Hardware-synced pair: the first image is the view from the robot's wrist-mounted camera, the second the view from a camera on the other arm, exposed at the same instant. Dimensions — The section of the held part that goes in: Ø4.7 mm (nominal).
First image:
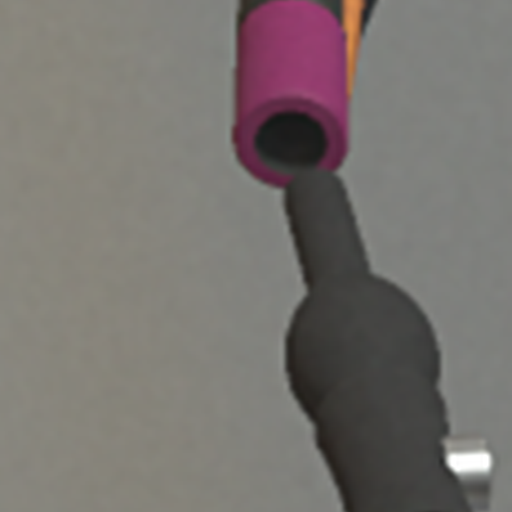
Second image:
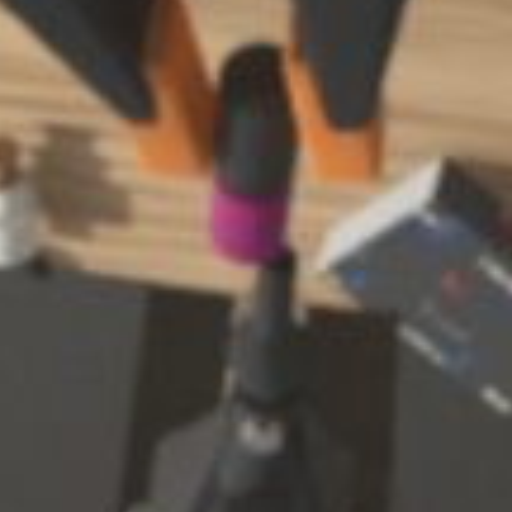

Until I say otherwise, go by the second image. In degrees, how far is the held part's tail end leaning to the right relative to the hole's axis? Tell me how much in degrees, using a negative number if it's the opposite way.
1
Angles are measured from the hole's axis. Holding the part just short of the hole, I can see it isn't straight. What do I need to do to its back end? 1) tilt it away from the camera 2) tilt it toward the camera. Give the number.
1
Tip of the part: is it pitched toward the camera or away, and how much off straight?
Away, 9°
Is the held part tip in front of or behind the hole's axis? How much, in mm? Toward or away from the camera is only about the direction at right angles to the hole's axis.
In front, 1.7 mm
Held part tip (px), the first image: (313, 193)
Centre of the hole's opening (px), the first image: (291, 142)
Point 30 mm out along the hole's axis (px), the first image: (290, 408)
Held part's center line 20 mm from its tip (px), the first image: (365, 372)
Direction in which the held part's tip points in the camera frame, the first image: [-0.10, -0.42, 0.90]
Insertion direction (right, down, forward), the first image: [0.07, -0.40, 0.91]
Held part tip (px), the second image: (278, 256)
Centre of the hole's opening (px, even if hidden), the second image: (248, 234)
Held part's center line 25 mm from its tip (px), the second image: (266, 383)
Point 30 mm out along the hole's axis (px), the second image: (237, 351)
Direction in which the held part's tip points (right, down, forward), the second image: [0.13, -0.59, -0.80]
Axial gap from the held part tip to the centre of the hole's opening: 1.0 mm
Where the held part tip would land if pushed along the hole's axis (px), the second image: (278, 251)
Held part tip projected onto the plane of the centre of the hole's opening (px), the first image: (313, 185)
